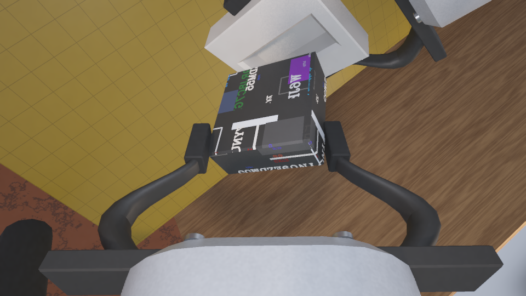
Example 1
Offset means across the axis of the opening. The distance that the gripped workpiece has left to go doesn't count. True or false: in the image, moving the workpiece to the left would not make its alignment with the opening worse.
False
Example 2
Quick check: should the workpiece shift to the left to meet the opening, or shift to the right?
It should shift to the right.
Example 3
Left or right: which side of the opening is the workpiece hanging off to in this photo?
left
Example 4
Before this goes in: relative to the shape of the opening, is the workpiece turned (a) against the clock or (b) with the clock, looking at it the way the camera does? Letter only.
b
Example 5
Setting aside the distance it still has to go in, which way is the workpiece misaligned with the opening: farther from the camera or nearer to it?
Farther
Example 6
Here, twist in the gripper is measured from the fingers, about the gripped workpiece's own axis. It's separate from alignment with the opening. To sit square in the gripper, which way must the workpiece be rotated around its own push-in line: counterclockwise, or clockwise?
It must be rotated clockwise, by 24 degrees.
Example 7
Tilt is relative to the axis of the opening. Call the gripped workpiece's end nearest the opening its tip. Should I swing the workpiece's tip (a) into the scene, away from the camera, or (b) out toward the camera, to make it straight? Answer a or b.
b
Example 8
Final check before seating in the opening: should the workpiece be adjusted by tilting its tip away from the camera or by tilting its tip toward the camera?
It should be adjusted by tilting its tip 5° toward the camera.
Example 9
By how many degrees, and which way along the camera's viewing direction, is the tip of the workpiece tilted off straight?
5° away from the camera
